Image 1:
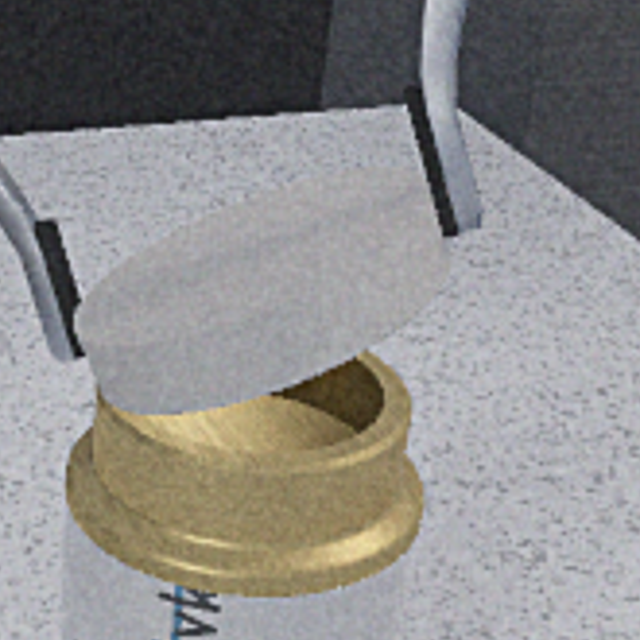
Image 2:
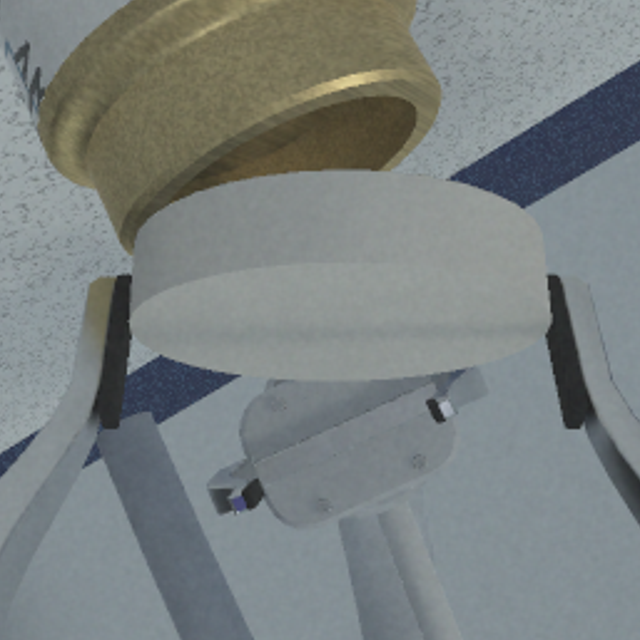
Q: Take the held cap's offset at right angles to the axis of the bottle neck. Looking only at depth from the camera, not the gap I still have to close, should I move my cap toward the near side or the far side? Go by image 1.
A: Toward the far side.
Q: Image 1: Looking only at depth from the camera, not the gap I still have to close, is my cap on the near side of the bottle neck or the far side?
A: It's on the near side.
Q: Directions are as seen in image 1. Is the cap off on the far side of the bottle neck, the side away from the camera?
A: No
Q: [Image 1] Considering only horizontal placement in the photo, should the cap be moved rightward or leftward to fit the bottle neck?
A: It should be moved leftward.
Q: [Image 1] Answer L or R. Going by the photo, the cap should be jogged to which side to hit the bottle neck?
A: L
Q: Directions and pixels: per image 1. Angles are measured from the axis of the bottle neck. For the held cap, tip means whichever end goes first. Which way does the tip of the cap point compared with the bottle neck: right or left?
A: Right
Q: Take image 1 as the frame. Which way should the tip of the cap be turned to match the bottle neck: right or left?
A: Left
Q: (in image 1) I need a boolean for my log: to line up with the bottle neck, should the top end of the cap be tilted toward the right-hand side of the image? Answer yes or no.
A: yes
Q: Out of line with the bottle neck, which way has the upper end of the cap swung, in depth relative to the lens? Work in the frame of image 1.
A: Away from the lens
